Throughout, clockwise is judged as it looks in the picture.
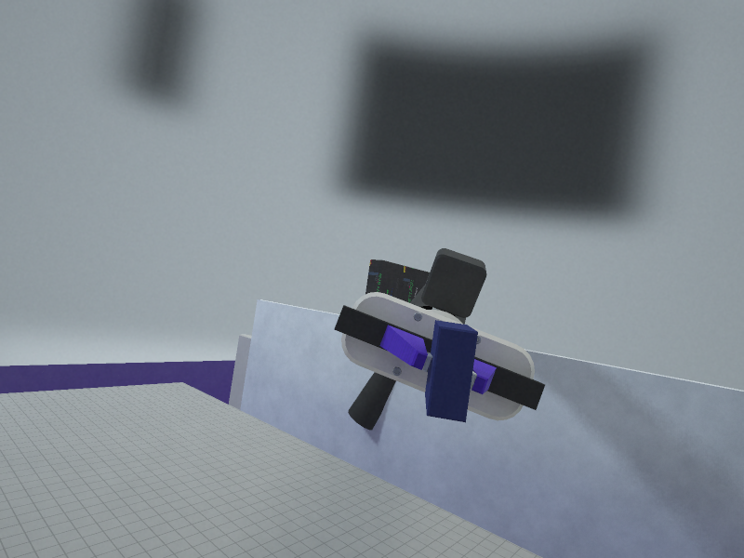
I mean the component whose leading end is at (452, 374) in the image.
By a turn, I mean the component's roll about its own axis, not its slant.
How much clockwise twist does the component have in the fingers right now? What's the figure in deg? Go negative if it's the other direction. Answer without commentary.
-13
